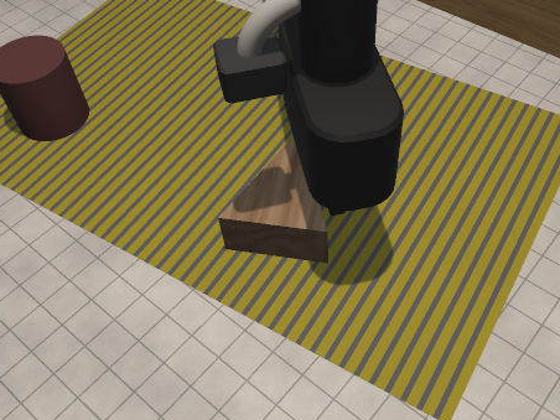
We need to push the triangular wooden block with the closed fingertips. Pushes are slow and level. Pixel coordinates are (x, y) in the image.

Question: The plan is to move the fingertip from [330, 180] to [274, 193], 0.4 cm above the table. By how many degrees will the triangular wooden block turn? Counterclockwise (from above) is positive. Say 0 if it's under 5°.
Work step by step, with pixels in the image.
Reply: In the image, it goes mostly left.
The center of mass is at [283, 207]. Projected to the push's height, it's at [284, 220].
The push's line passes above the center of mass.
Pushing left, above the center of mass, turns it counterclockwise.
Answer: 26
